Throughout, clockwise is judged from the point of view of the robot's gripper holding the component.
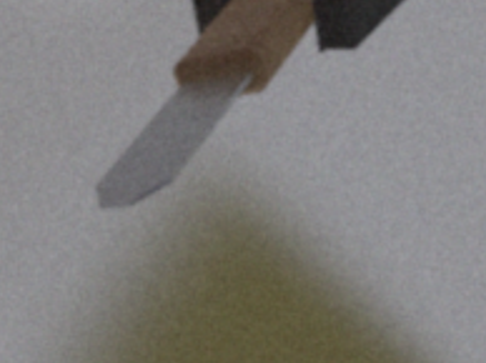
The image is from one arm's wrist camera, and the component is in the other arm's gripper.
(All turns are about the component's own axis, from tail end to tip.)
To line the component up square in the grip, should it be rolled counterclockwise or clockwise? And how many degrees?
12° counterclockwise
